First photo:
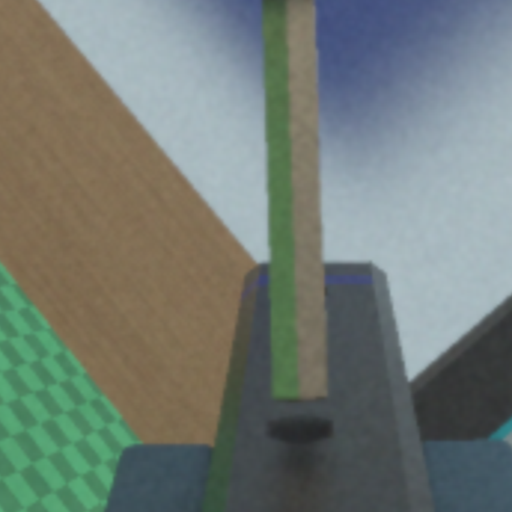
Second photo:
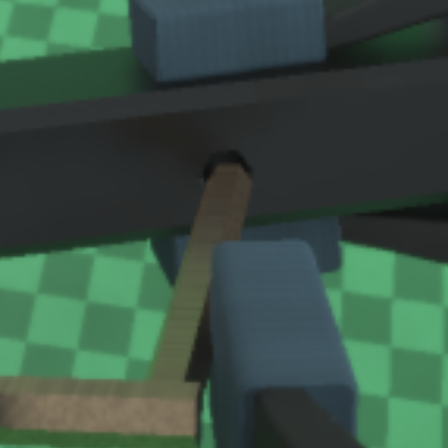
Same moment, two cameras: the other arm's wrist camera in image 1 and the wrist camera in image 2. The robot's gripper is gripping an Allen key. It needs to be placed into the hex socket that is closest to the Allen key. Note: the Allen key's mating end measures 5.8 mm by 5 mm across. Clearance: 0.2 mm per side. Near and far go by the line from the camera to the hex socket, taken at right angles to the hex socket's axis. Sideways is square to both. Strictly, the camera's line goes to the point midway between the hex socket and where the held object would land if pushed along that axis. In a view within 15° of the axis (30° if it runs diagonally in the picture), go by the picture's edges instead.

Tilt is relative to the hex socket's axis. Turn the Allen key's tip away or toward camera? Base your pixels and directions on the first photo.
away
